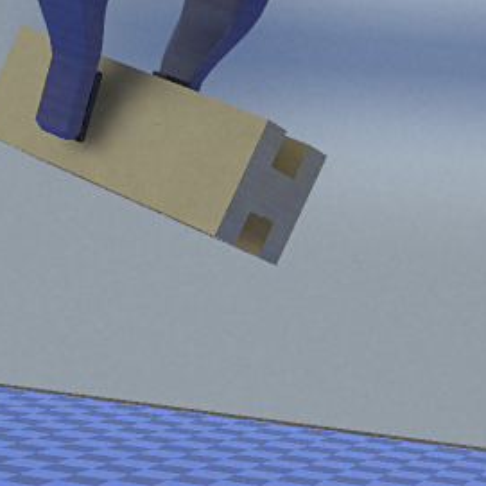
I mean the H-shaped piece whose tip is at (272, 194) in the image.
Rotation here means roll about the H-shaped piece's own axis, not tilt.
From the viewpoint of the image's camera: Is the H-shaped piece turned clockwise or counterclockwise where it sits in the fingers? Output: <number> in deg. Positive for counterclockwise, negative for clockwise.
-14.7

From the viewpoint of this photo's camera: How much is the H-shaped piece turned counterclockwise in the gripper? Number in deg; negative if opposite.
-14.7

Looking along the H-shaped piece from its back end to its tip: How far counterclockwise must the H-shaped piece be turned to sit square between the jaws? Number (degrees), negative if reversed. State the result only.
-14.7

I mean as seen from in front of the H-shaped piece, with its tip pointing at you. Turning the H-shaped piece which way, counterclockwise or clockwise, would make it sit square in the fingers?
Counterclockwise
